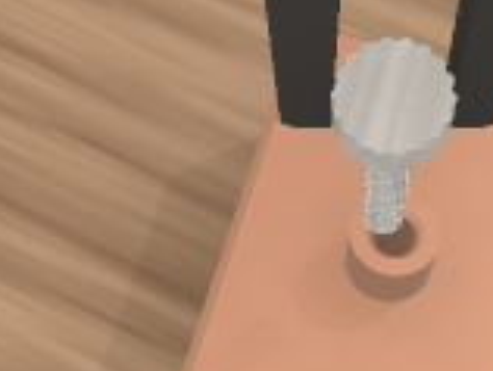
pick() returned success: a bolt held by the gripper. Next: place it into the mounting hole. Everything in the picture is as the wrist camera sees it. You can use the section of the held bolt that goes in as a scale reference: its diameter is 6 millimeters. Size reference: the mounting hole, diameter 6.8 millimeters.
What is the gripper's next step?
Tilt the bolt's tail end 2° right and 8° to the far side, pivoting on its tip. Move the bolt 2.3 mm right and 2.7 mm to the far side. Then push it straight in.
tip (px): [383, 215]
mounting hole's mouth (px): [395, 233]
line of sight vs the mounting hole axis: 25°
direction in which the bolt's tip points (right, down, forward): [0.05, 0.14, 0.99]
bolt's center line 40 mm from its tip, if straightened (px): [414, 67]
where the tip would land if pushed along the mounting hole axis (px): [377, 245]
